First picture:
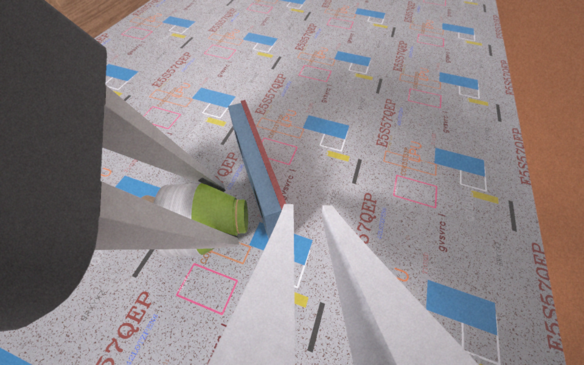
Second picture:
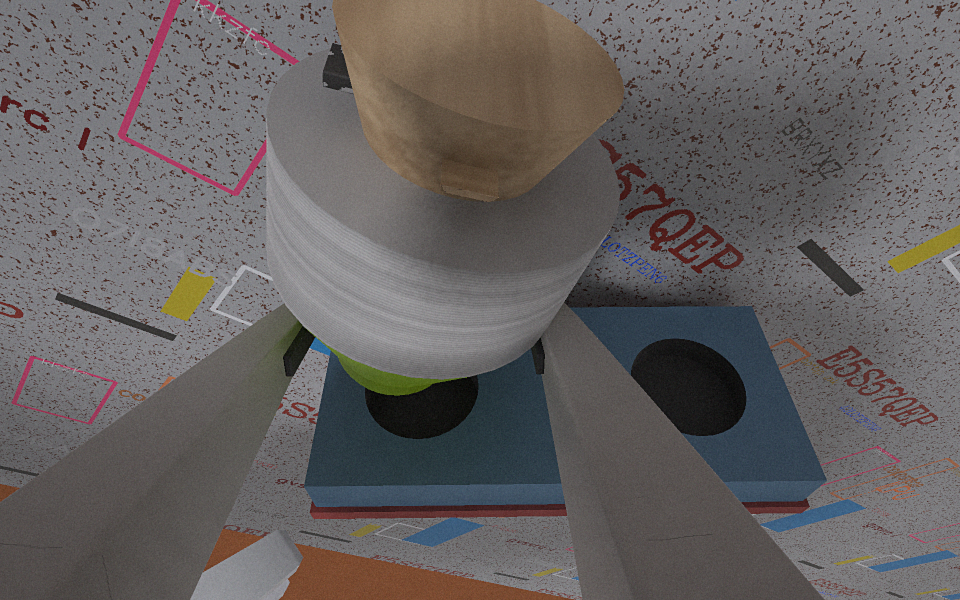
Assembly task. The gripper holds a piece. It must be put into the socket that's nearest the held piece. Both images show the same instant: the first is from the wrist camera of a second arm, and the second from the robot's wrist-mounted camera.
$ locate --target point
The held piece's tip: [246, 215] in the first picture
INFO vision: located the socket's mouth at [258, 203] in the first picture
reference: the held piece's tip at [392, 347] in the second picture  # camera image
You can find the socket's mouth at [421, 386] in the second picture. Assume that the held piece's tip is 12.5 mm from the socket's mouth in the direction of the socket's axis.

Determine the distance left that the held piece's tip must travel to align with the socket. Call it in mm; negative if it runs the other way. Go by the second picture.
-5

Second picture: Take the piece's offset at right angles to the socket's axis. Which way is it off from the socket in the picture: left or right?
Left

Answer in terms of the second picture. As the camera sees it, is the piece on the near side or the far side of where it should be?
the far side

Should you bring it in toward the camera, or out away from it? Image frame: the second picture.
In toward the camera

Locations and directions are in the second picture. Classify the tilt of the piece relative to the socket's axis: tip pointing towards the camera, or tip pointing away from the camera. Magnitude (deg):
away, 4°

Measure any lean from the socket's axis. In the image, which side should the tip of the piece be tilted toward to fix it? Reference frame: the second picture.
Right

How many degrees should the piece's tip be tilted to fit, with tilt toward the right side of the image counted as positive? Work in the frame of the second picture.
16°
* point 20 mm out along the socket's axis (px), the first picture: [234, 210]
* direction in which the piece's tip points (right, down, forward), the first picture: [1.00, -0.05, 0.06]
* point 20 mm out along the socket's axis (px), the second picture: [415, 341]
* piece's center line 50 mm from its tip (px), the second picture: [439, 193]
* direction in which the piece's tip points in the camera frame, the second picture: [-0.28, 0.62, 0.73]
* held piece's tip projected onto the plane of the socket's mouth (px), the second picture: [398, 374]
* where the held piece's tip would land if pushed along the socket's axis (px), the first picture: [260, 211]
